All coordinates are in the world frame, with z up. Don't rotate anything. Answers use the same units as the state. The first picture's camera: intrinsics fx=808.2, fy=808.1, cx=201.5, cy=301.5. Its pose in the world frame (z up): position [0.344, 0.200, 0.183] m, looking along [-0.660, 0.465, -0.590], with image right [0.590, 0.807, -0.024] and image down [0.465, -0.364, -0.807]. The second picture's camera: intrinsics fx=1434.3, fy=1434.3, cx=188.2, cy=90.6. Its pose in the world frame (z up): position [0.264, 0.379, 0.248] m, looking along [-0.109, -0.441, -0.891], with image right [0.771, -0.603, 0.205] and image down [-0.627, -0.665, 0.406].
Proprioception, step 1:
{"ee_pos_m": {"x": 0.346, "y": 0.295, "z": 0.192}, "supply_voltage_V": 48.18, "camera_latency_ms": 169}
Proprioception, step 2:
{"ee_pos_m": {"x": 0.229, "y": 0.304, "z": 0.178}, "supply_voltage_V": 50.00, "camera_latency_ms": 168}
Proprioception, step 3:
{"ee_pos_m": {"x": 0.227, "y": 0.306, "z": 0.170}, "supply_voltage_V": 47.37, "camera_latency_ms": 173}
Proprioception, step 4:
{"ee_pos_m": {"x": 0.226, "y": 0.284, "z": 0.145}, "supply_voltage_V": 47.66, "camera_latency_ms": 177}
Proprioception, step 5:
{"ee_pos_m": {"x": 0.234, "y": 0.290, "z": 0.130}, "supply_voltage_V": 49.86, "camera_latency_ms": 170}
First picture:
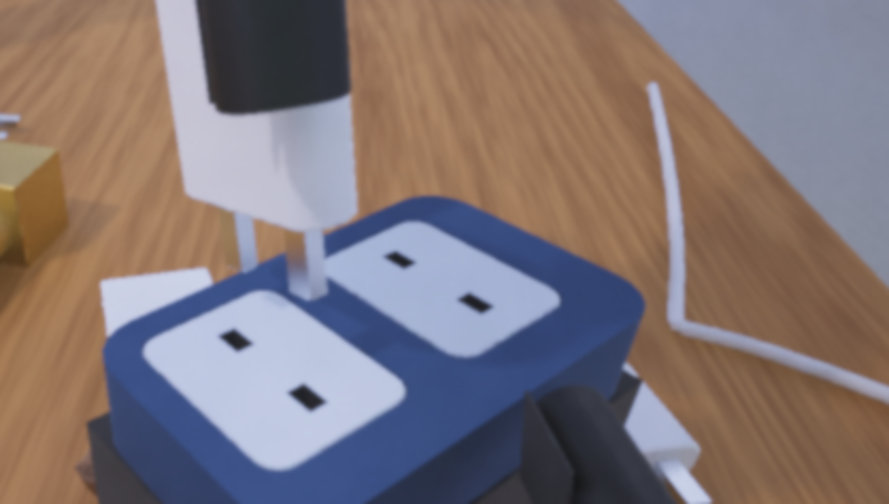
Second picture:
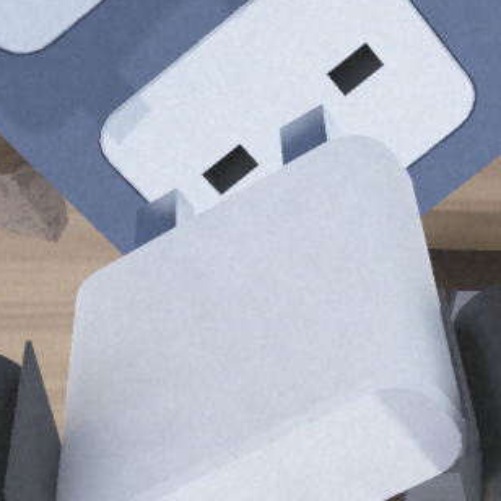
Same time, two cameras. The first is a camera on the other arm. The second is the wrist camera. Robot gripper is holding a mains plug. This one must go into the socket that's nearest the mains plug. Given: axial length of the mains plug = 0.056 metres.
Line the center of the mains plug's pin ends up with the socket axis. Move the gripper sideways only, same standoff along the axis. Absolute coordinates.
{"x": 0.242, "y": 0.283, "z": 0.130}
